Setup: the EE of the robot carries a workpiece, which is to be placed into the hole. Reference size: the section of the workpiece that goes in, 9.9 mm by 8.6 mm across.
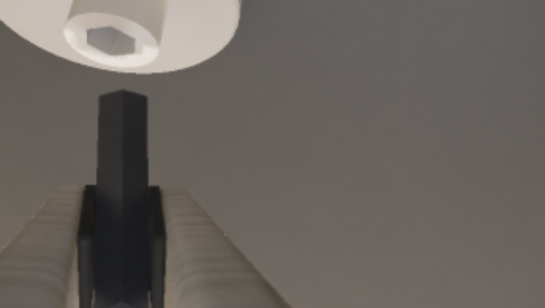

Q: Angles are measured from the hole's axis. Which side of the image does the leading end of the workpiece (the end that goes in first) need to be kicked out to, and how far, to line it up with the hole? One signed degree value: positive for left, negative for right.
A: -12°

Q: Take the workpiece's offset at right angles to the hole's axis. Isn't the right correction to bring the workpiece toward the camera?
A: Yes

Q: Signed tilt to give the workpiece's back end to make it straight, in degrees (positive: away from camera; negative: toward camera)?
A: +3°

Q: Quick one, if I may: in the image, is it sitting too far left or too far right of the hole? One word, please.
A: right
